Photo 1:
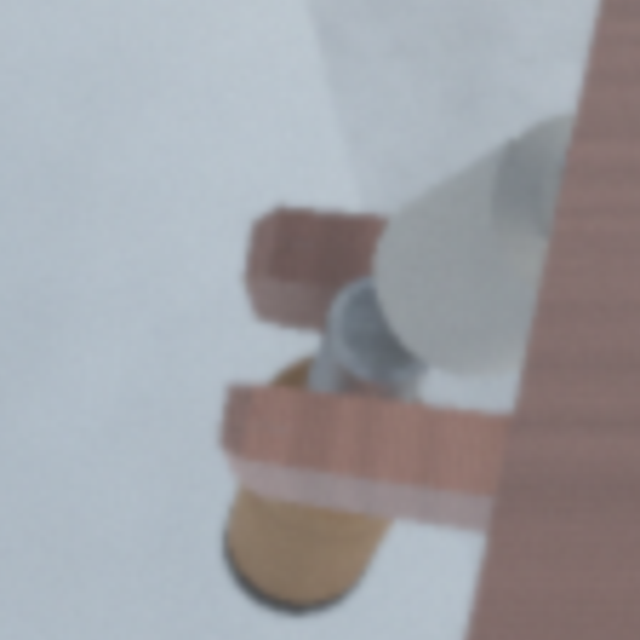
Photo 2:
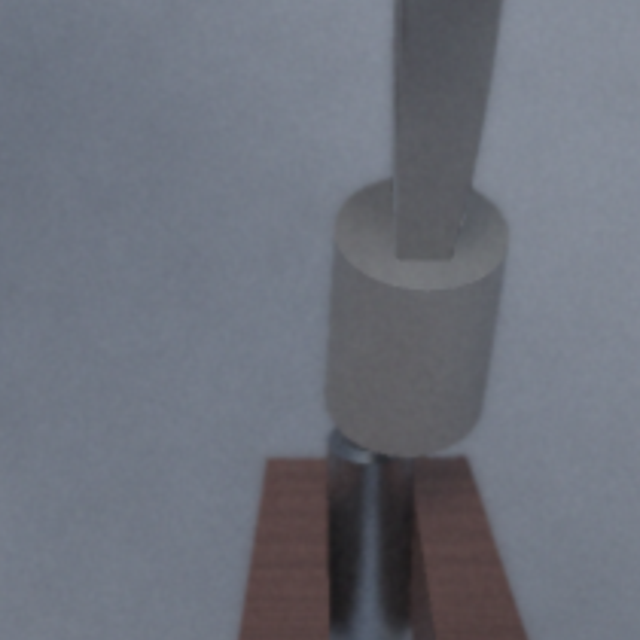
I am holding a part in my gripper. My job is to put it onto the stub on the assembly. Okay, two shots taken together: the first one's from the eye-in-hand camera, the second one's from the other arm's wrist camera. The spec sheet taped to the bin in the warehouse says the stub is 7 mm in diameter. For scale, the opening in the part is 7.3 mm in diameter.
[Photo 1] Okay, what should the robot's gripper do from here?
Swing the part's rear end 17° left, pivoting on its leading end. Shift the part 4.3 mm left and 1.9 mm down in the image. Then guide it straight on.
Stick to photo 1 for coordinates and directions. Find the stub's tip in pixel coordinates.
(386, 326)
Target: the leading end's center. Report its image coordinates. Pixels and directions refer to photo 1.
(467, 282)
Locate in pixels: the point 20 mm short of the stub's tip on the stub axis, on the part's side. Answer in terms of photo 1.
(417, 250)
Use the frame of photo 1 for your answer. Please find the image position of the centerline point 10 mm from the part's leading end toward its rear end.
(537, 246)
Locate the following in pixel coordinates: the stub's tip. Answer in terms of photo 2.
(371, 432)
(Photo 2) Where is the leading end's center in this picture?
(403, 399)
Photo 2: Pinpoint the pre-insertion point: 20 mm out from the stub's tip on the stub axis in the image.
(374, 207)
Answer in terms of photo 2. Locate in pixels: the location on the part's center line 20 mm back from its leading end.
(425, 201)
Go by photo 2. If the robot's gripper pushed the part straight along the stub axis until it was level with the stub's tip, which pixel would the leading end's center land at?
(402, 460)
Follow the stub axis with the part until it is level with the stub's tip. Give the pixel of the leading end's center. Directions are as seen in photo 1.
(457, 303)
